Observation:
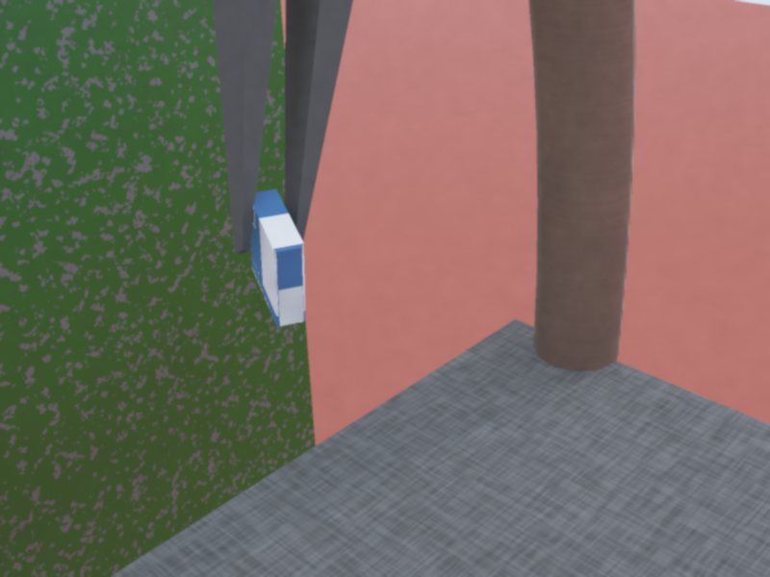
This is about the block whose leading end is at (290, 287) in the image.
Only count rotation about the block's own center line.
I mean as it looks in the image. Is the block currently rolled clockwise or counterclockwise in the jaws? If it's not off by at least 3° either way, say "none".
Counterclockwise

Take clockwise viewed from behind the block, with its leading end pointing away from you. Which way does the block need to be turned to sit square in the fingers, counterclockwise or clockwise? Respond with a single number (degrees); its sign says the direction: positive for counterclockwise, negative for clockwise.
22

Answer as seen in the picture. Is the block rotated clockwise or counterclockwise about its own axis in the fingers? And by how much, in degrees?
Counterclockwise, 22°
